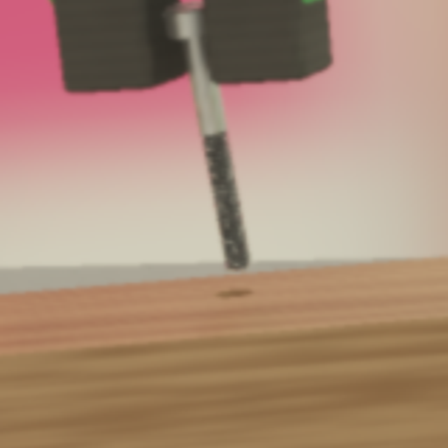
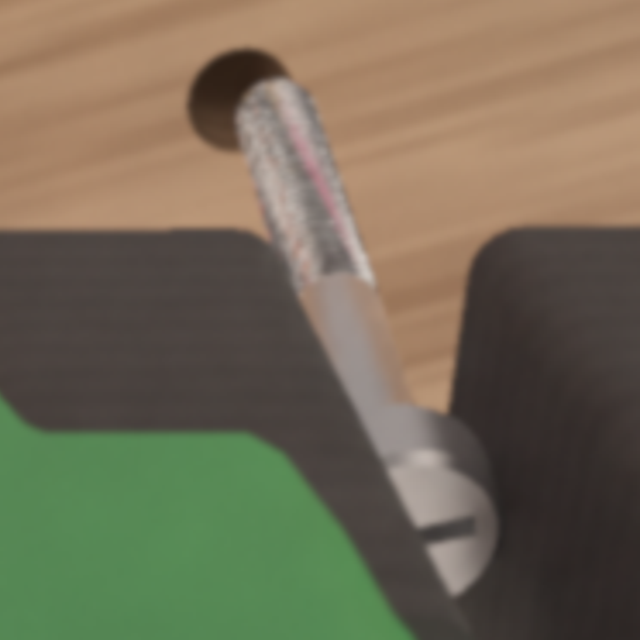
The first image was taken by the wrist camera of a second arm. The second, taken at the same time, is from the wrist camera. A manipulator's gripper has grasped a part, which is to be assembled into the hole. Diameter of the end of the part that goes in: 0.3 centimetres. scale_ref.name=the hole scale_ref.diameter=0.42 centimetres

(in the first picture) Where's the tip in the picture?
[238, 267]
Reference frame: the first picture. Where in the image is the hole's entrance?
[233, 293]
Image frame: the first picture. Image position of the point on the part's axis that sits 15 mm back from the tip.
[213, 128]
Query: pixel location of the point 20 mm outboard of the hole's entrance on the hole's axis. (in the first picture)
[214, 102]
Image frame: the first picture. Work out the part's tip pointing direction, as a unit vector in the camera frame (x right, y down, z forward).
[0.15, 0.89, 0.43]
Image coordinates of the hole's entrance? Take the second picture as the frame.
[240, 100]
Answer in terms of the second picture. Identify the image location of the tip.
[276, 114]
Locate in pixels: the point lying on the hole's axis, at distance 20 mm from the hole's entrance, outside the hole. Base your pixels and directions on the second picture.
[355, 290]
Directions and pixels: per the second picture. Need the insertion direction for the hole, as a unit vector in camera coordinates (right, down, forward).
[-0.01, -0.48, 0.88]
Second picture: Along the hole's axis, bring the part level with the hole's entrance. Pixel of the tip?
[262, 93]
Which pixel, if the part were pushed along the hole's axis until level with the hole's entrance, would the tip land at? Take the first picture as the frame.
[241, 292]
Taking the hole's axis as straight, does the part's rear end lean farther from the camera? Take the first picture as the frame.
no
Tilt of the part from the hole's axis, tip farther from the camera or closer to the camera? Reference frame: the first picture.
farther
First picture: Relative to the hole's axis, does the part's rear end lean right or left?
left
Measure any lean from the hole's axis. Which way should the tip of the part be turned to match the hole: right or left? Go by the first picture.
Left
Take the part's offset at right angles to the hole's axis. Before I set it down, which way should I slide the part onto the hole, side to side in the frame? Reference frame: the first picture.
Left
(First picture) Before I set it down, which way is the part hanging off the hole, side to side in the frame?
Right
